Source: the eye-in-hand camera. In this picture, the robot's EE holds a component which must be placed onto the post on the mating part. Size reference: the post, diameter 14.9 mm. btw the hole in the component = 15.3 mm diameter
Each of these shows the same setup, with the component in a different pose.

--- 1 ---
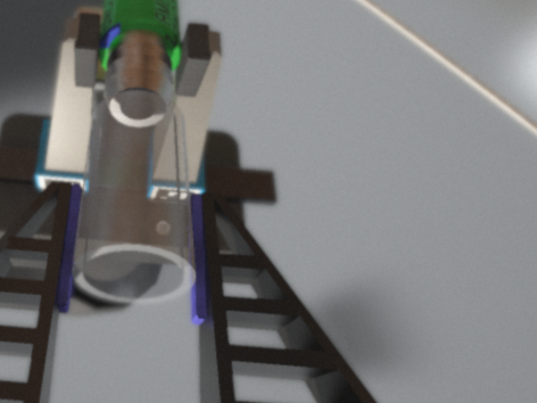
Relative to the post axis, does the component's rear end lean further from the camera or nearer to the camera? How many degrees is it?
0.0°
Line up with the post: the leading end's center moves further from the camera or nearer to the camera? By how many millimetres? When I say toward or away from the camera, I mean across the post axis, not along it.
0.0 mm
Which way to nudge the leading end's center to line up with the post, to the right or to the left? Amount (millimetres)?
0.0 mm
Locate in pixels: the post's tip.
[138, 107]

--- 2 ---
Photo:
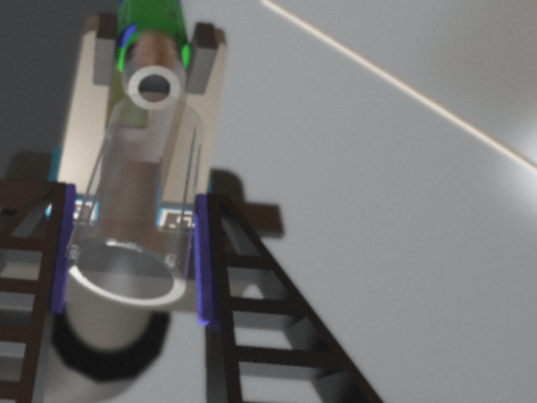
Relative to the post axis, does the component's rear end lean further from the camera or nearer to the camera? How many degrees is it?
10.1° further
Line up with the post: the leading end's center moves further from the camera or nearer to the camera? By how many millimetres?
0.0 mm
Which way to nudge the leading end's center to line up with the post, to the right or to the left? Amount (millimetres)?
0.1 mm left
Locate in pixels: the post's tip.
[154, 88]

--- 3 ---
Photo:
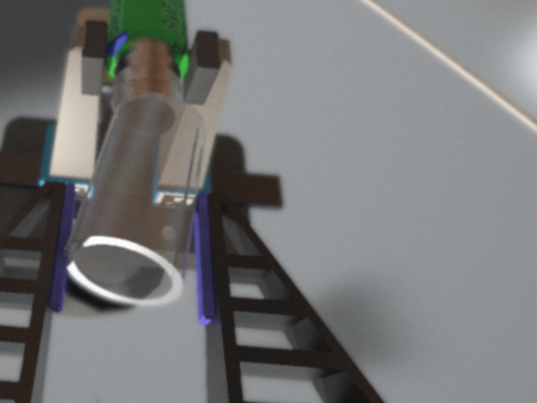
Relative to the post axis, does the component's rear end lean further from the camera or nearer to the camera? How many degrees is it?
2.1° nearer
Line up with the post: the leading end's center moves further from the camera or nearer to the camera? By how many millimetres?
0.3 mm nearer
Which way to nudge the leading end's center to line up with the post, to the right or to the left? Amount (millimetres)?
2.6 mm left
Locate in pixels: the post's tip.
[146, 118]

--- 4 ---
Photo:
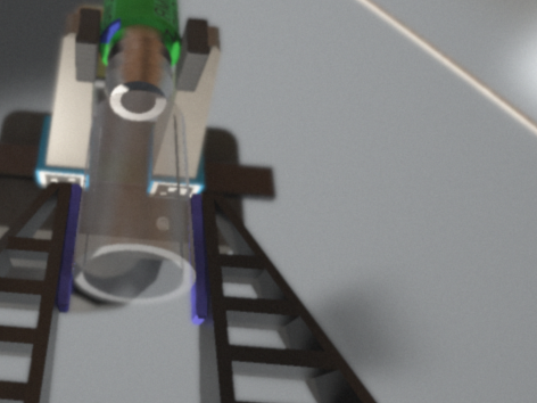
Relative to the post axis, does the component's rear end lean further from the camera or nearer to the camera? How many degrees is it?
0.1° nearer
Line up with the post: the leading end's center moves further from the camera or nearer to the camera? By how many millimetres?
0.1 mm nearer
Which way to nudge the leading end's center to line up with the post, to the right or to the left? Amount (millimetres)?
0.1 mm left
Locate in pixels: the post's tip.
[138, 101]

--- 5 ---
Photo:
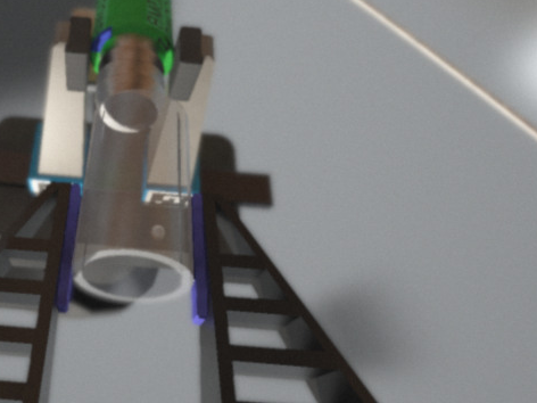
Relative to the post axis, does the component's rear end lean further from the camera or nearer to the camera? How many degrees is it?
2.8° further
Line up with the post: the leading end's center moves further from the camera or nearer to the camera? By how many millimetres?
0.5 mm further
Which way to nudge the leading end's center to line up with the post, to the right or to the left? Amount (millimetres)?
2.4 mm left
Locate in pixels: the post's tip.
[129, 113]

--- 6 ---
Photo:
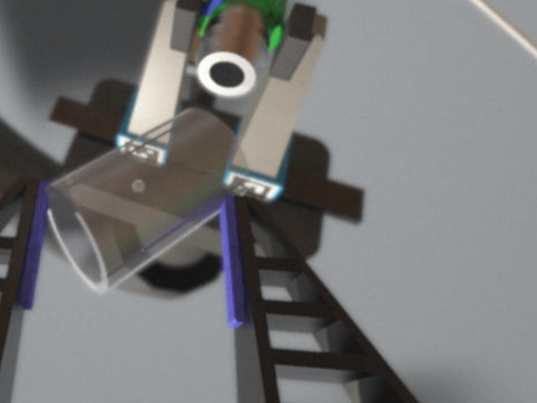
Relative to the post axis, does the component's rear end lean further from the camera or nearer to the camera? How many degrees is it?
1.7° nearer
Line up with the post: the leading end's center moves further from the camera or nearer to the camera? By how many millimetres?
5.3 mm nearer
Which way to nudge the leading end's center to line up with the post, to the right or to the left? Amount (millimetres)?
1.0 mm left
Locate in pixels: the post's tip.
[226, 74]

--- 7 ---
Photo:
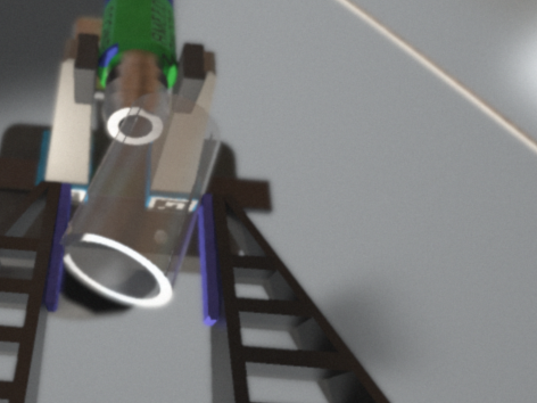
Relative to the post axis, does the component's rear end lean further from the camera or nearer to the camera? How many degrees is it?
0.5° further
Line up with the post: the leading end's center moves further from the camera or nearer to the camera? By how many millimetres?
5.4 mm further
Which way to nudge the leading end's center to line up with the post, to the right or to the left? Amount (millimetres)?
7.9 mm left
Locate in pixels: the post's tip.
[135, 126]

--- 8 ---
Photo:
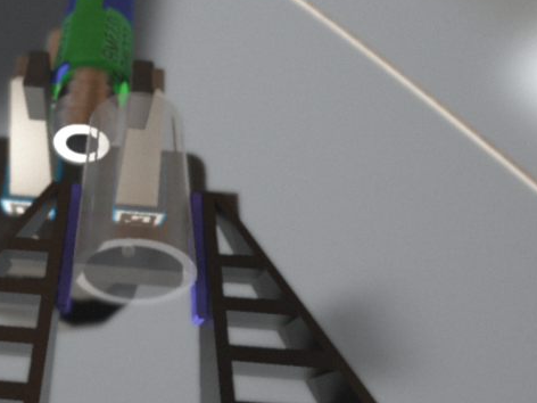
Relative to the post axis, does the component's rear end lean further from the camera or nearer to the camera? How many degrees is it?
2.1° nearer
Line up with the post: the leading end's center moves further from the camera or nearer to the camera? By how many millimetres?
8.8 mm further
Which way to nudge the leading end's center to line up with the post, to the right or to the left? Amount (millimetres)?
10.9 mm left
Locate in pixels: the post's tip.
[81, 144]
